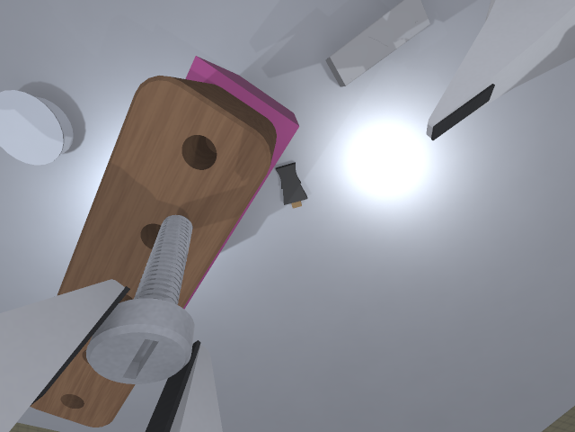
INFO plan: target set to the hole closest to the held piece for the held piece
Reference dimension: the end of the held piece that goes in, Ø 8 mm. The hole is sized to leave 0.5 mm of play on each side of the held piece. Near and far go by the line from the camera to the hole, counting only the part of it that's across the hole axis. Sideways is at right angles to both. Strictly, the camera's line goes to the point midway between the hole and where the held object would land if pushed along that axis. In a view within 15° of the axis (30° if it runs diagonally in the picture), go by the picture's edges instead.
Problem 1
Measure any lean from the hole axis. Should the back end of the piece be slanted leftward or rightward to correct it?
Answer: It should be slanted leftward.
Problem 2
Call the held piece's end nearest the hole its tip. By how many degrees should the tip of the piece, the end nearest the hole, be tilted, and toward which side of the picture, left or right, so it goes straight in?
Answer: 13.3° to the right
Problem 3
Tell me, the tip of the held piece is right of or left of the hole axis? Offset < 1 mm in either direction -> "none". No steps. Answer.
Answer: Right
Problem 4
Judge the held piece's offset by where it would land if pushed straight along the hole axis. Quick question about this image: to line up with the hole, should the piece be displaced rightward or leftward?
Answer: It should be displaced leftward.
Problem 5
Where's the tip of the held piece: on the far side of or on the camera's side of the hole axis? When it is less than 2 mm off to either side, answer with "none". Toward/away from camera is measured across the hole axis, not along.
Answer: Camera's side
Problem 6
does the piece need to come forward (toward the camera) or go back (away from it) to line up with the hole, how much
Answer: back, 9.6 mm
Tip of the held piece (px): (177, 226)
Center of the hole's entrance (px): (156, 237)
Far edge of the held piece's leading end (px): (169, 235)
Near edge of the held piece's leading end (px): (185, 217)
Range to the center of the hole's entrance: 8.9 cm
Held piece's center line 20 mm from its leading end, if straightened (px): (141, 268)
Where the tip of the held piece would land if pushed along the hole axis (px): (182, 221)
